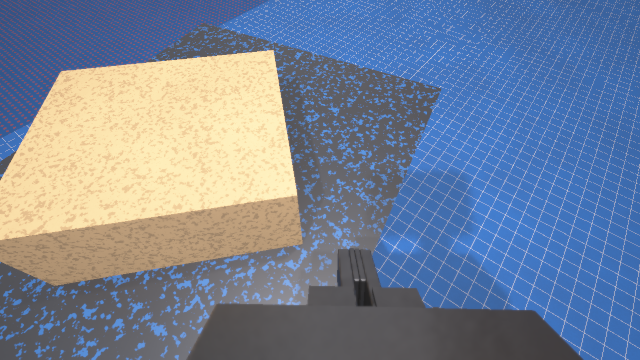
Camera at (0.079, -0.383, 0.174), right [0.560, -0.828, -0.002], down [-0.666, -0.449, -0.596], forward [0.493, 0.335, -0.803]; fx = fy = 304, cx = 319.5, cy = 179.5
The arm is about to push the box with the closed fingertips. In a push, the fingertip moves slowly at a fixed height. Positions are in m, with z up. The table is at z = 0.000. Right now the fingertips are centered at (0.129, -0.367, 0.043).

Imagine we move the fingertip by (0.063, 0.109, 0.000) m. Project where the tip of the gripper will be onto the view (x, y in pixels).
(260, 99)

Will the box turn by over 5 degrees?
Yes.

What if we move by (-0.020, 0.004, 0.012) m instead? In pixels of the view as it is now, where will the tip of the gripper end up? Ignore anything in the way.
(320, 288)

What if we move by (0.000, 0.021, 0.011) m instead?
(314, 228)
